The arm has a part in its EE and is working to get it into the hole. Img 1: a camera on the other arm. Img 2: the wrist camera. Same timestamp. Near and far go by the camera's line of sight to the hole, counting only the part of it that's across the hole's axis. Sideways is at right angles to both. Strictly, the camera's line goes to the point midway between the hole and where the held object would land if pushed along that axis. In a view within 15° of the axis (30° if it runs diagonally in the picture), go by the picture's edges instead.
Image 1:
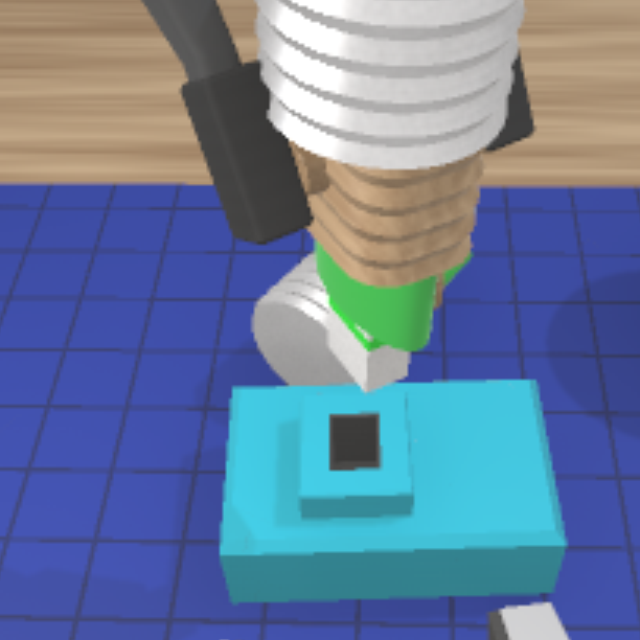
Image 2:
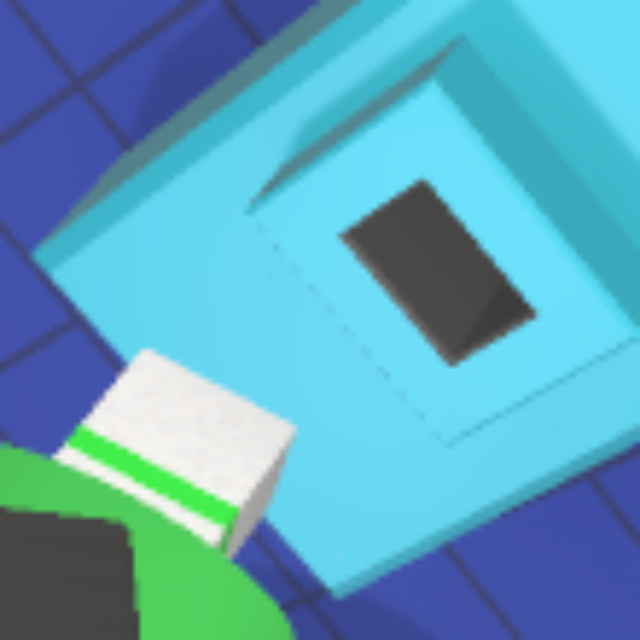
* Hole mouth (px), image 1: (354, 441)
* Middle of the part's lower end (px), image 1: (367, 362)
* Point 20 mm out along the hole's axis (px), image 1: (351, 350)
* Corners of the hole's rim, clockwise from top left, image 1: (331, 415), (376, 414), (378, 467), (332, 468)
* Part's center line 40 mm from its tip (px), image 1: (384, 77)
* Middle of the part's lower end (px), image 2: (210, 423)
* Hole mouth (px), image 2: (437, 275)
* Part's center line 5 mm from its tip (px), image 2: (170, 475)
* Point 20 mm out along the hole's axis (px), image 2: (316, 450)
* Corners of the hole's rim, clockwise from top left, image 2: (345, 237), (423, 184), (531, 313), (450, 361)
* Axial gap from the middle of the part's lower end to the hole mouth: 23.1 mm
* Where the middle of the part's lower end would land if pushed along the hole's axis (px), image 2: (359, 224)
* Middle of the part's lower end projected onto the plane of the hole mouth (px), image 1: (369, 468)
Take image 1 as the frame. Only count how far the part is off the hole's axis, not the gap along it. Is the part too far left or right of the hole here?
right
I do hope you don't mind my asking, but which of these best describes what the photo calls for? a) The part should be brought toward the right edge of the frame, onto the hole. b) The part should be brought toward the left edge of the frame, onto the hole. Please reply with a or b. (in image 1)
b
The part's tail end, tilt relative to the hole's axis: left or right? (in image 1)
Right
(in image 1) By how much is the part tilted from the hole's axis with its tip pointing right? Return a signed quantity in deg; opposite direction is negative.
-3
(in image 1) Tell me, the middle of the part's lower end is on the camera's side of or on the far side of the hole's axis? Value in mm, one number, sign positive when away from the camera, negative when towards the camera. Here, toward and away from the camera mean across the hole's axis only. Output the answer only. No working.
-5.5
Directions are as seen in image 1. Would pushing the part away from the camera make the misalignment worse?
No
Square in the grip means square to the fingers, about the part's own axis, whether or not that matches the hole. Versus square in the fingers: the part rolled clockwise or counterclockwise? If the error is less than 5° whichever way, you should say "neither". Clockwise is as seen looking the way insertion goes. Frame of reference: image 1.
neither
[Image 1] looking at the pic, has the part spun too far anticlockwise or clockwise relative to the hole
anticlockwise
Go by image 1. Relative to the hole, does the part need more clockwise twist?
Yes.
